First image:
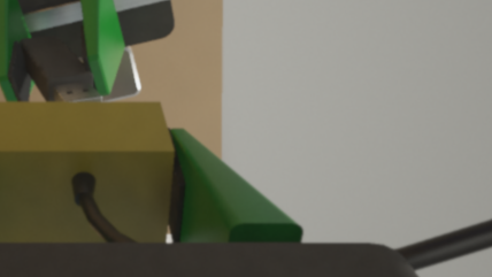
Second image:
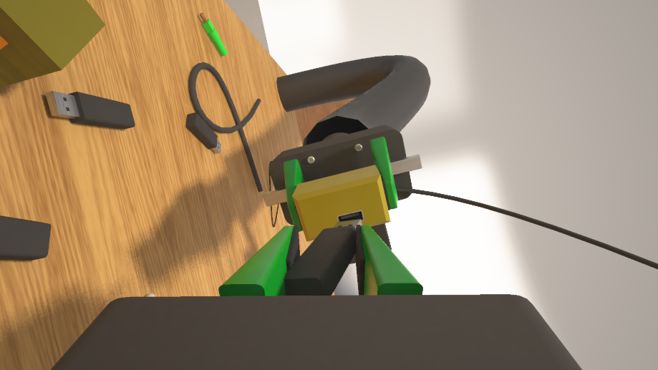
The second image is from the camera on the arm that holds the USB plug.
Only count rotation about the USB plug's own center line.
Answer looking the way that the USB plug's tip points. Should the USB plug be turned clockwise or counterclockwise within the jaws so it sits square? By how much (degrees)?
clockwise, 17°

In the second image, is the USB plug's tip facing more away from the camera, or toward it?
away

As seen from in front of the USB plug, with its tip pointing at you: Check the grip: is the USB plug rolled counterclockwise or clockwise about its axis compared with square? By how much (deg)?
clockwise, 17°
